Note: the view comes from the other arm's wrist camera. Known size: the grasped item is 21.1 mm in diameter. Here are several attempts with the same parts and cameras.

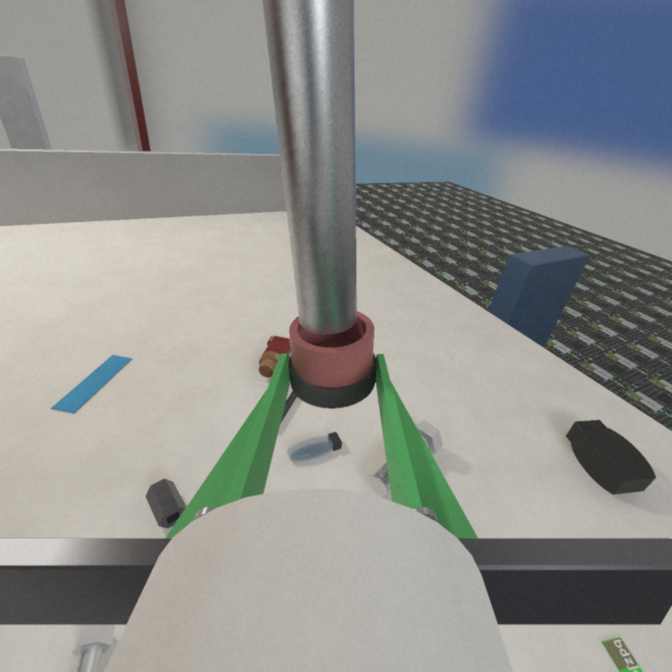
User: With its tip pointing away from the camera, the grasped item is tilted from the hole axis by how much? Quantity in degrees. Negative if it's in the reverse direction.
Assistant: 1
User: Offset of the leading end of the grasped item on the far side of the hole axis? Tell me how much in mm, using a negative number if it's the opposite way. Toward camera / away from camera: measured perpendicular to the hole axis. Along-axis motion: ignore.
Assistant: 2.3
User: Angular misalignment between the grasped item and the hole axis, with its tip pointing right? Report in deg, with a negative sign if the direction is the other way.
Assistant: 2

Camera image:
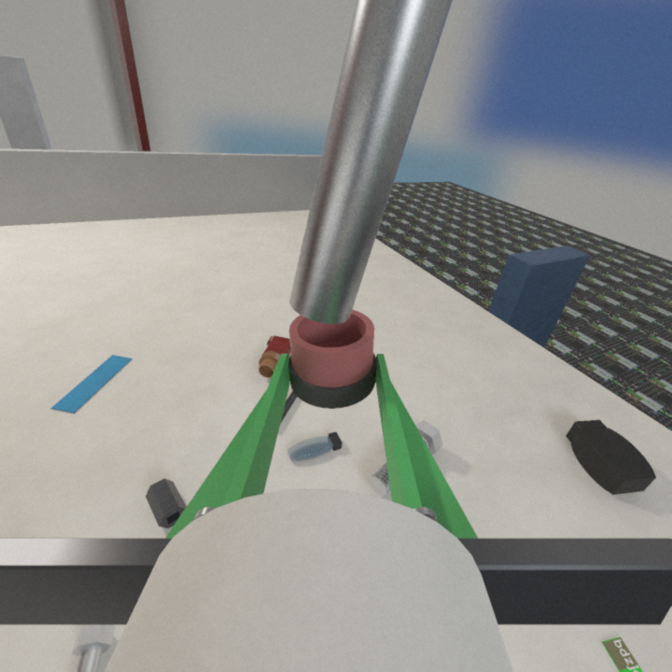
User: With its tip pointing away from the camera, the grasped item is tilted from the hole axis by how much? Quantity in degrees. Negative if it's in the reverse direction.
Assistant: -2
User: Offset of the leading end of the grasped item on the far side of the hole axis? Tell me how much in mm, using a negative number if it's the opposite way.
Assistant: -4.8
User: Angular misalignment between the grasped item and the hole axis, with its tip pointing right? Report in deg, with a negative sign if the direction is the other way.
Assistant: -16

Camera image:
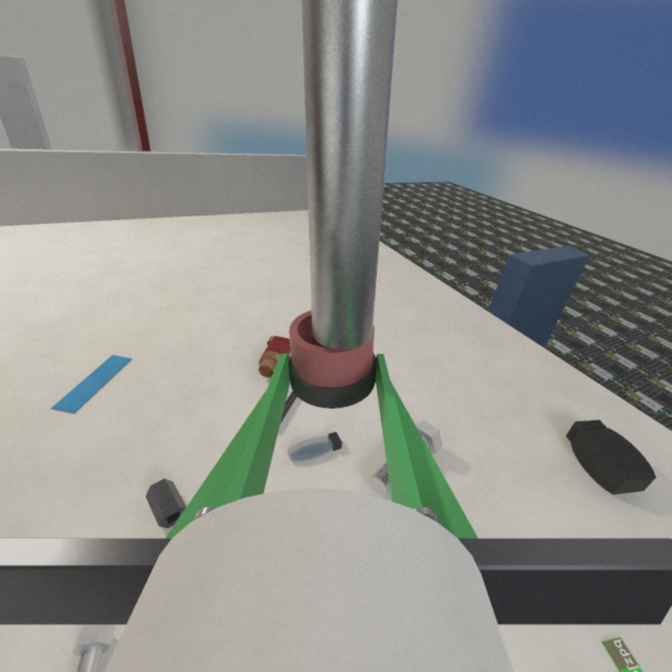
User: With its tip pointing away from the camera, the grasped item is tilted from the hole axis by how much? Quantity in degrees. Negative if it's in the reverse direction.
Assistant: 0
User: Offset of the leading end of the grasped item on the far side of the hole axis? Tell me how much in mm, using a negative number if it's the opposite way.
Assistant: -5.6
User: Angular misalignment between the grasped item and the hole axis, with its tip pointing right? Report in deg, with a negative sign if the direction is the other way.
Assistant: -1

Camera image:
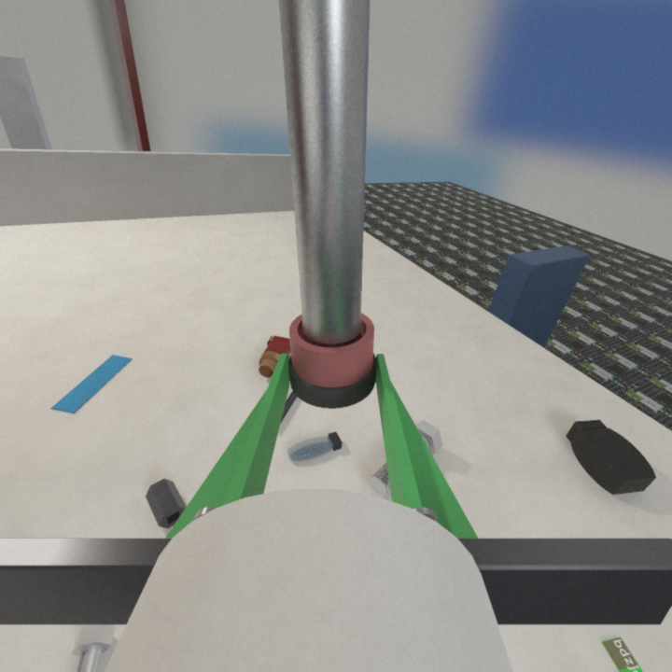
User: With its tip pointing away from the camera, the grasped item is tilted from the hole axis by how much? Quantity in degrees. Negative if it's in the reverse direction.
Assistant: 0
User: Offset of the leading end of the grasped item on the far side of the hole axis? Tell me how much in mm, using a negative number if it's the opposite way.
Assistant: 0.0
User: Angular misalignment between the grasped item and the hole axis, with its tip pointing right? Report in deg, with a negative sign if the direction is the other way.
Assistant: 0
